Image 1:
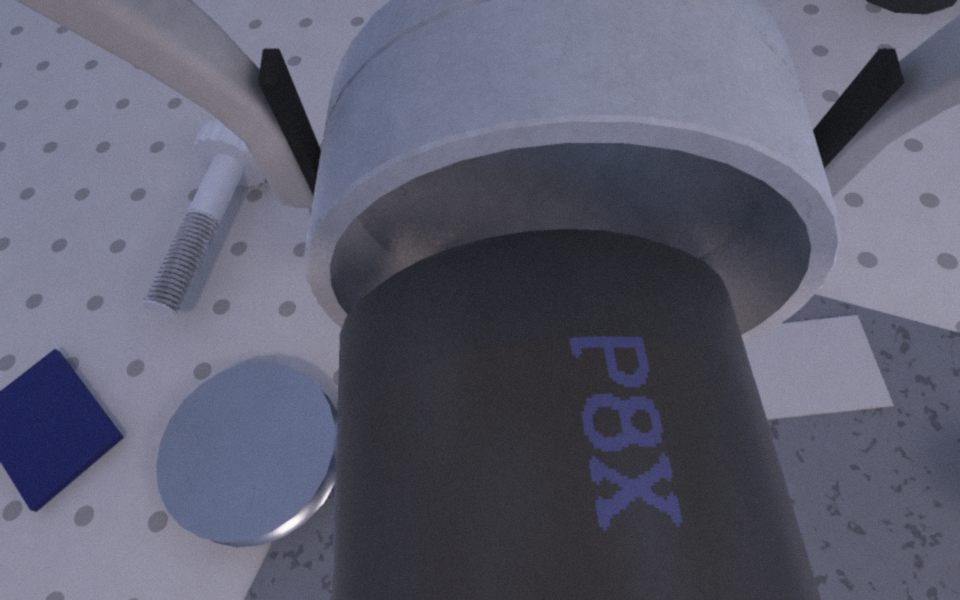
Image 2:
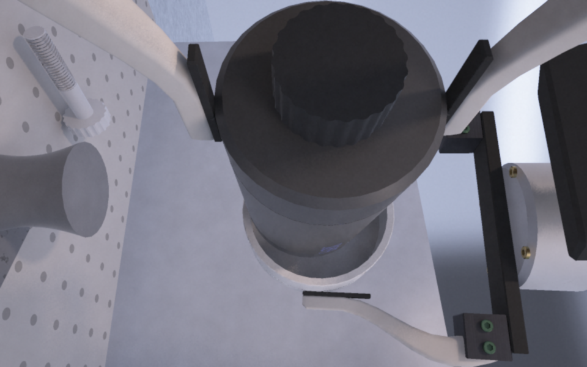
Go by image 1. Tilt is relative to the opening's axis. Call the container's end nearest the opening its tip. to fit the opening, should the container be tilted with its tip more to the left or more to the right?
right
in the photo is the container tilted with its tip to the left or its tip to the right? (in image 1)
left
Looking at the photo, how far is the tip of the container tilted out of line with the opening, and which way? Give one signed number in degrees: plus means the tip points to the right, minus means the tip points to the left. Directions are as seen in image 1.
-5°
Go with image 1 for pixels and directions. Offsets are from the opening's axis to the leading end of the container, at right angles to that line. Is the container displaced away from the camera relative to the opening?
Yes
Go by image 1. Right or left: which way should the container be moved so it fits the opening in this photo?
right
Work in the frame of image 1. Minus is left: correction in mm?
4.2 mm
